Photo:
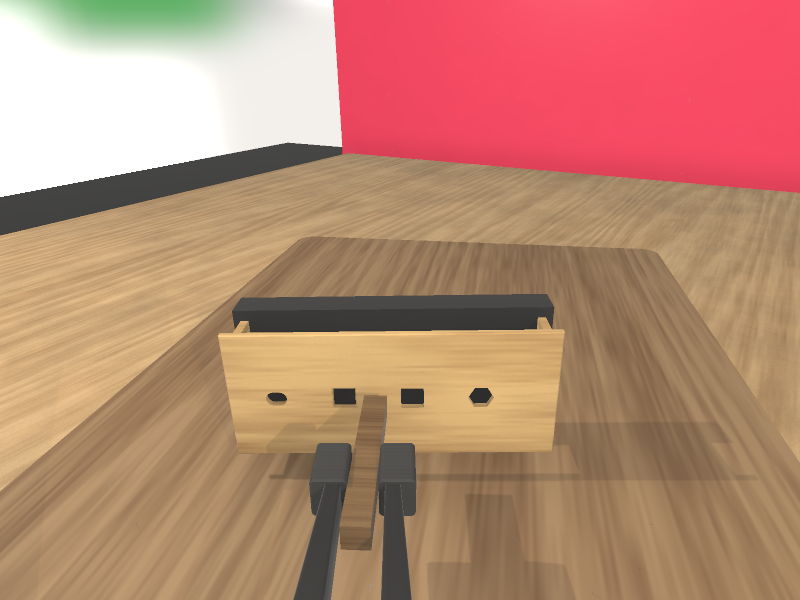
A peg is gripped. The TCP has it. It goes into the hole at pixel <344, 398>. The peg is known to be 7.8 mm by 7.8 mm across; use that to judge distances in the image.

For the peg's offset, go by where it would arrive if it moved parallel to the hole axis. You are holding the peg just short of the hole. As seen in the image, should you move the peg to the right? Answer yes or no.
No

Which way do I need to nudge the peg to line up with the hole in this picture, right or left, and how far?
Left, 11.2 mm

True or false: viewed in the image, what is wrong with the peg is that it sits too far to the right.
True

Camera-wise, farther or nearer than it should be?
Nearer
